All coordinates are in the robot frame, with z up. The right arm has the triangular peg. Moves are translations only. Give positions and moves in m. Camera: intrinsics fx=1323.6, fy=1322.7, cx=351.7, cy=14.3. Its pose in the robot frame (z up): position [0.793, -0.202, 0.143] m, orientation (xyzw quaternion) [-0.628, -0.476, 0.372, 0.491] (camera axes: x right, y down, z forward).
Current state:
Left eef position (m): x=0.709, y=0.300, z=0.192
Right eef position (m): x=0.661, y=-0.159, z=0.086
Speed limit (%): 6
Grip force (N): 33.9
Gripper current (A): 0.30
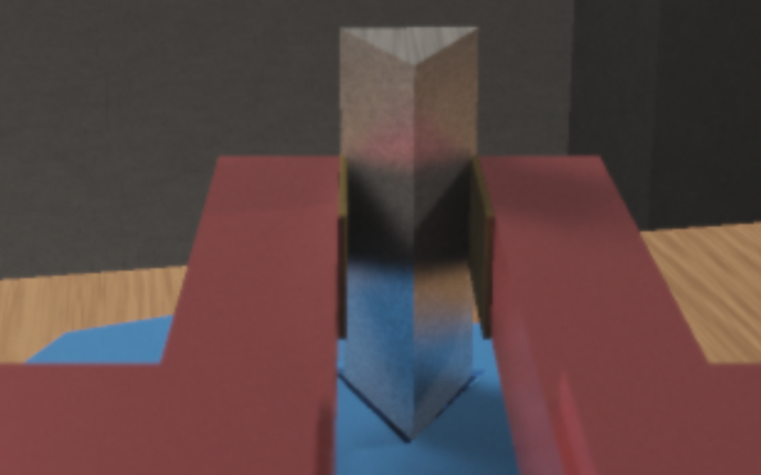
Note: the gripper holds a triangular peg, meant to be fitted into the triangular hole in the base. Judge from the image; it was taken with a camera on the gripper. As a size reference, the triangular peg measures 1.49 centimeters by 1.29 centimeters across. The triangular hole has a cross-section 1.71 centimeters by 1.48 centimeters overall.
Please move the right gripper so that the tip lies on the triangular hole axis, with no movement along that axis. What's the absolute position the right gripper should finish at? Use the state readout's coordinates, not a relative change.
x=0.659, y=-0.159, z=0.086
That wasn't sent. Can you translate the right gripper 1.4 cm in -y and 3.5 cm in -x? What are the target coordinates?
x=0.626, y=-0.173, z=0.086
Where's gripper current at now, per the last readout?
0.30 A
